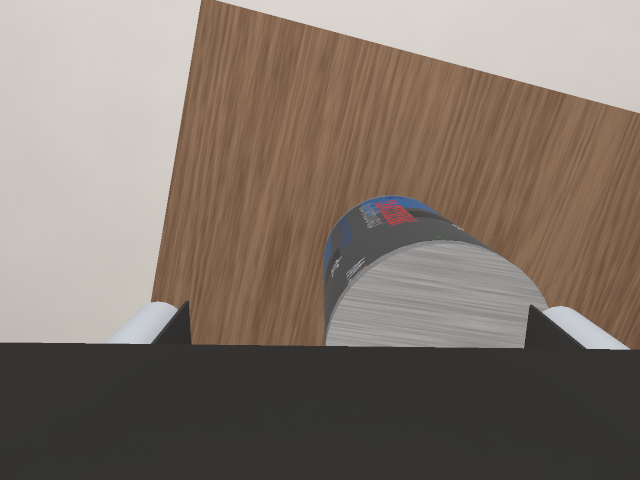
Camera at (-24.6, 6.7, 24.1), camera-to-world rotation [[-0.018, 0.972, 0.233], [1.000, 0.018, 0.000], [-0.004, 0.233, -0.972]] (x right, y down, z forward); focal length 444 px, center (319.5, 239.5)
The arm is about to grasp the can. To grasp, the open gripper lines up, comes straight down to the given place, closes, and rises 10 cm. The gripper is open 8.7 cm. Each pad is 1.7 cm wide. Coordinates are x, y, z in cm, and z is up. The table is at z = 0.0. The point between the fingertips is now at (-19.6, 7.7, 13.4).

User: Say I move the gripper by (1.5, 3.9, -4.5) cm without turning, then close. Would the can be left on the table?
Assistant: Yes

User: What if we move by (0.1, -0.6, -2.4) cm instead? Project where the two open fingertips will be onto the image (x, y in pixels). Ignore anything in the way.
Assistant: (193, 301) and (470, 304)

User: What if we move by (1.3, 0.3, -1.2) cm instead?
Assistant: (213, 355) and (510, 358)

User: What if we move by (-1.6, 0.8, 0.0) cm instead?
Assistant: (221, 271) and (567, 275)
